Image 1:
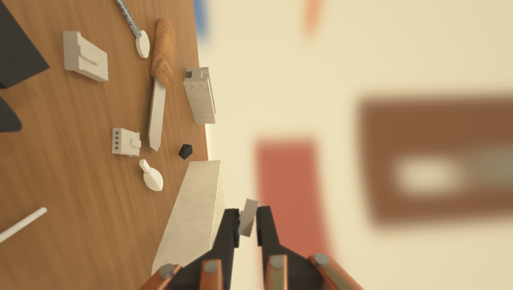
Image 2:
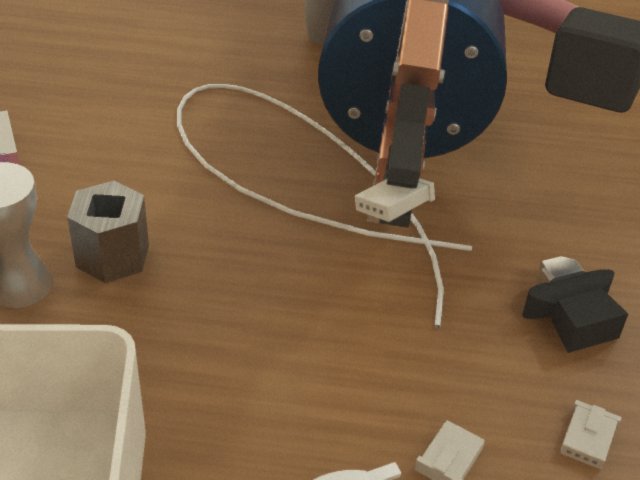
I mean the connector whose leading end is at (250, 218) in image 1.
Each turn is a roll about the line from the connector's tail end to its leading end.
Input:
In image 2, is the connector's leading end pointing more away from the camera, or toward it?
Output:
Toward
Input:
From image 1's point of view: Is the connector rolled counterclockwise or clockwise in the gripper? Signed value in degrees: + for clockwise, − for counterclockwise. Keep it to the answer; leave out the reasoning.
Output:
+18
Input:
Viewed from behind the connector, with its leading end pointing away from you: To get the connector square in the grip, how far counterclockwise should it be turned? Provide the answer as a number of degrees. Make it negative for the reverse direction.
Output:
+18
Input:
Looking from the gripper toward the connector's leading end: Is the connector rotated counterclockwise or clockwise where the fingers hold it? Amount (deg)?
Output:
Clockwise, 18°
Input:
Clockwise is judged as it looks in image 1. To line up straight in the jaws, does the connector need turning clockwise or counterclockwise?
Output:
Counterclockwise
